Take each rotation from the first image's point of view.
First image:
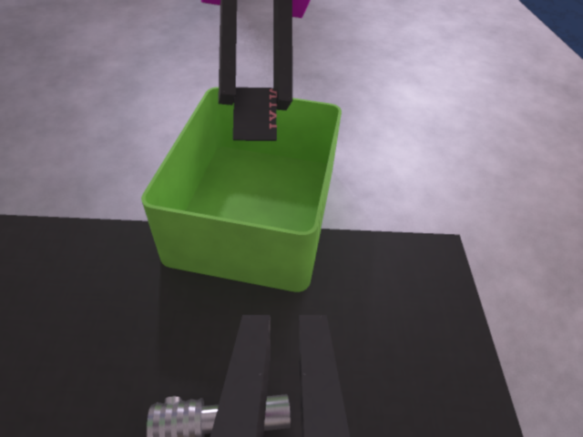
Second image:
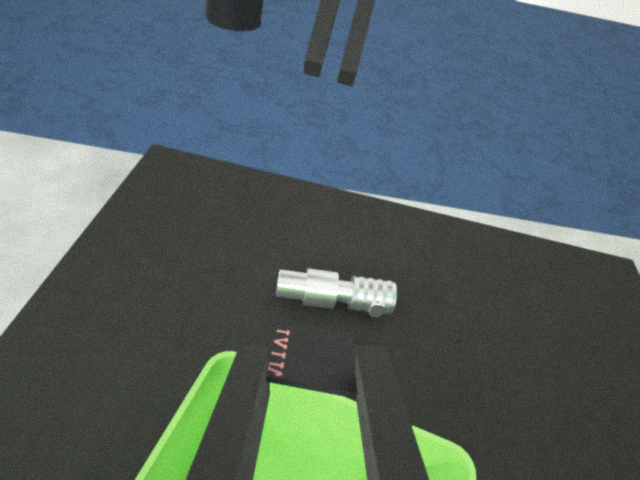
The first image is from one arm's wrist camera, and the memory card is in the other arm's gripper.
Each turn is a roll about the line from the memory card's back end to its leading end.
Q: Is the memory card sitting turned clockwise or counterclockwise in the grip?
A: counterclockwise
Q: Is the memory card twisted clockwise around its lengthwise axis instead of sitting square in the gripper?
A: no
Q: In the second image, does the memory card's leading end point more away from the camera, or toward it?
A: away
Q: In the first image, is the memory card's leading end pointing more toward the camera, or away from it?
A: toward
